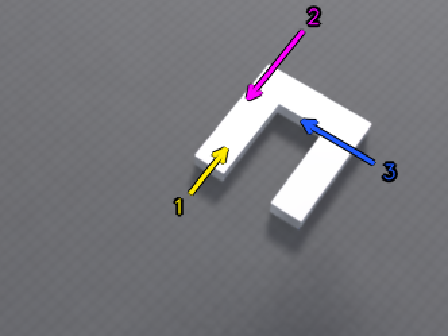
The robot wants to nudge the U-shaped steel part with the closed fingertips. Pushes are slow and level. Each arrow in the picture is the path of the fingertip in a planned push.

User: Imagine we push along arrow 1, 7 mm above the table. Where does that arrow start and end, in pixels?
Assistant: From (190, 192) to (225, 149)

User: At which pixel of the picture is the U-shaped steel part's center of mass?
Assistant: (287, 138)

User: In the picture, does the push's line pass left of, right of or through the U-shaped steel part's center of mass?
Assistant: Left of it

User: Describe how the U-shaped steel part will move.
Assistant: It slides, and turns clockwise by about 10° (seen from above).
